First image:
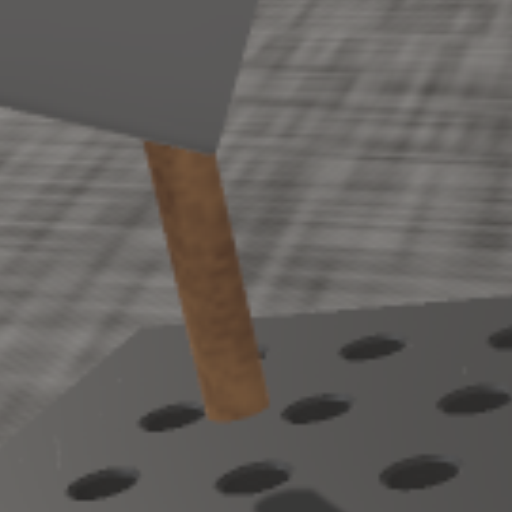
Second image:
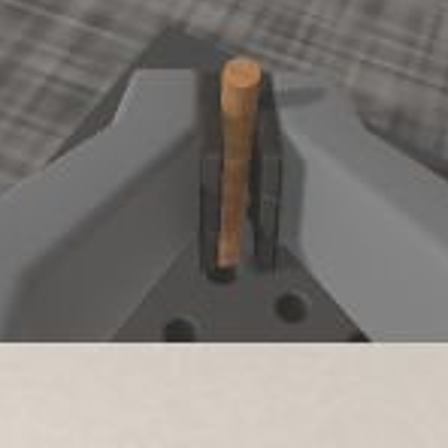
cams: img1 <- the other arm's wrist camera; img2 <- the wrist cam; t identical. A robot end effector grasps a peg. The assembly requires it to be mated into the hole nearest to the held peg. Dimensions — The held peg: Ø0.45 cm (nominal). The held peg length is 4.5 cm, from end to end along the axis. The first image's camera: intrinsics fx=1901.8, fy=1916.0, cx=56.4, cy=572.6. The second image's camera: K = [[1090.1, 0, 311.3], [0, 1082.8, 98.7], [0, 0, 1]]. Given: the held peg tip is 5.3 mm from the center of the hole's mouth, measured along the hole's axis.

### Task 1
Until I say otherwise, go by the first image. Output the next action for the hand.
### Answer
It's lined up and straight, so slide it straight in.
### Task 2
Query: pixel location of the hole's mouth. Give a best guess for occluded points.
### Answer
[254, 477]
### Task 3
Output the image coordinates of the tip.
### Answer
[238, 408]
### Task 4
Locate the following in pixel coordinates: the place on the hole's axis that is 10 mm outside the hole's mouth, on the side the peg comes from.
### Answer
[224, 345]
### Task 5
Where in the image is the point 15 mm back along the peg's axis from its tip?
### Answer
[191, 200]
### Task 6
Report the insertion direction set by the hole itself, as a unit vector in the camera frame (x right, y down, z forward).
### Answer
[0.25, 0.89, 0.39]
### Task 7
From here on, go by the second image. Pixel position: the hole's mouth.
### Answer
[223, 269]
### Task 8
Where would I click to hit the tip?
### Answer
[224, 253]
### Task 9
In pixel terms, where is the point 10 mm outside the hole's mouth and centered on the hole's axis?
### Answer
[226, 238]
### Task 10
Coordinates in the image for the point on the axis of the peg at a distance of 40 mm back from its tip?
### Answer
[239, 97]
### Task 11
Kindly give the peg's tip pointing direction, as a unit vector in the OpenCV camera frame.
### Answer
[-0.11, 0.60, 0.79]
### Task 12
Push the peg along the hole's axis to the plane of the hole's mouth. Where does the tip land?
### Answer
[222, 269]
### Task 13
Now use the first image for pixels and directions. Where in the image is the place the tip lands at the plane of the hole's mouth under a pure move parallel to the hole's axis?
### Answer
[253, 477]
